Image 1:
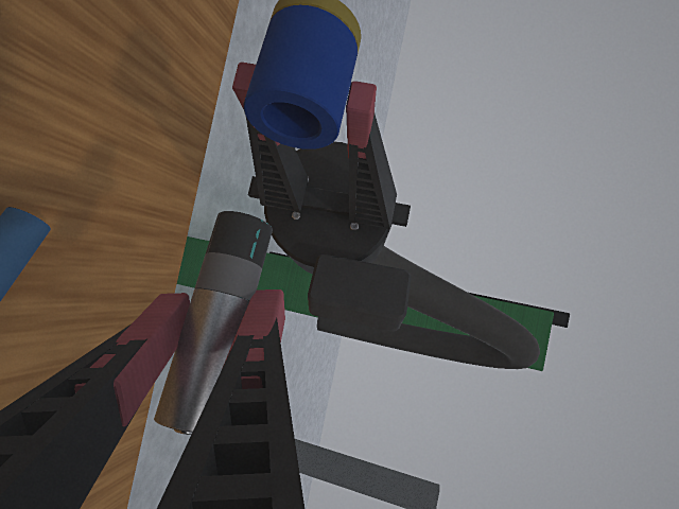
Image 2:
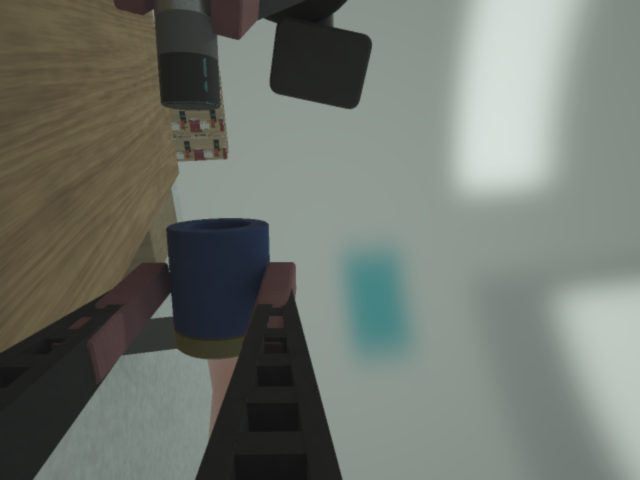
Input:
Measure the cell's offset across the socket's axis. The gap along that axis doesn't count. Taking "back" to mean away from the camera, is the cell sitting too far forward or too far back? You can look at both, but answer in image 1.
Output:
too far back
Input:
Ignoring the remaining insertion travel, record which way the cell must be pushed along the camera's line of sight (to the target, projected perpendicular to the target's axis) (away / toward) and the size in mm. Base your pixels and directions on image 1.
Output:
Toward, 2.9 mm
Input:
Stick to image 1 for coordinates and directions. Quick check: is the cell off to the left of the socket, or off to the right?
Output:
It's off to the left.
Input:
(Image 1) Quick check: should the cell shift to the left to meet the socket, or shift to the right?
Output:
It should shift to the right.
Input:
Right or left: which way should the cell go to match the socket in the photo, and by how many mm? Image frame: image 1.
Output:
Right, 4.3 mm
